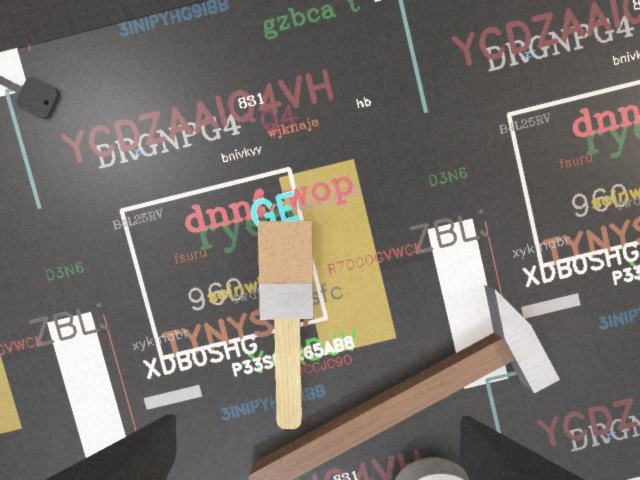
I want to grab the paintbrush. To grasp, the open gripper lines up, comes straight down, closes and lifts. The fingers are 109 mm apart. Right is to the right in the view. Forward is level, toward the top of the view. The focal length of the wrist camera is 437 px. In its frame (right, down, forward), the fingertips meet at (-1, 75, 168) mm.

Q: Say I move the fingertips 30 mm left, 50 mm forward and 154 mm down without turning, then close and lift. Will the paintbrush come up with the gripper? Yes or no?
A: Yes

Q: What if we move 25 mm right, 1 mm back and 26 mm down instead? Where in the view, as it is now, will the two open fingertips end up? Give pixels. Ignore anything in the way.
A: (252, 406) and (498, 408)

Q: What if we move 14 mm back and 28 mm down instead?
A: (197, 433) and (440, 435)

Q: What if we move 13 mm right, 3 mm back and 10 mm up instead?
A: (202, 457) and (504, 459)

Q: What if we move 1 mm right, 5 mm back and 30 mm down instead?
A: (201, 413) and (441, 414)
